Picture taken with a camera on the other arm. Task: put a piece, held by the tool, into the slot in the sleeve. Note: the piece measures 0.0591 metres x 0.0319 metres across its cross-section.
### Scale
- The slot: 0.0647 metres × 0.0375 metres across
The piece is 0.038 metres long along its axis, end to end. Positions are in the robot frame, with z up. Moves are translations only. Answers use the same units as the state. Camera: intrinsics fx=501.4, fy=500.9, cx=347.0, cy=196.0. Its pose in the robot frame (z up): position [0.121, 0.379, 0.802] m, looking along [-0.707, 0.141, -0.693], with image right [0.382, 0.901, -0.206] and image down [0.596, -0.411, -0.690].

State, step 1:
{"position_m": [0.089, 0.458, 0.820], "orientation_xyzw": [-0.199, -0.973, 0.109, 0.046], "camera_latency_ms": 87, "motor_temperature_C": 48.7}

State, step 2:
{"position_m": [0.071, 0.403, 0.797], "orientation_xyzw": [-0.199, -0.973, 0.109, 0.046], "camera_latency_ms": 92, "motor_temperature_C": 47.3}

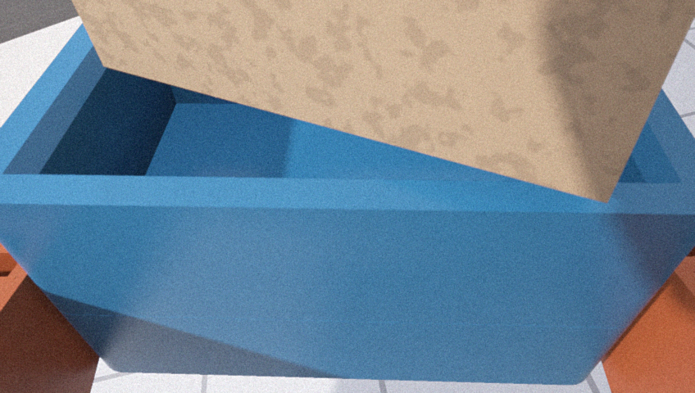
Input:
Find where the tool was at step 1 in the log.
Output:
[0.089, 0.458, 0.820]
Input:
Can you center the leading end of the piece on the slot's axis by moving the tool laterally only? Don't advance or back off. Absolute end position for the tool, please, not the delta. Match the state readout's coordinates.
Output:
[0.069, 0.400, 0.798]
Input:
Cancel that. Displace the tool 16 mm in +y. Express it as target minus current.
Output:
[0.000, 0.016, 0.000]
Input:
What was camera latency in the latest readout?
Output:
92 ms
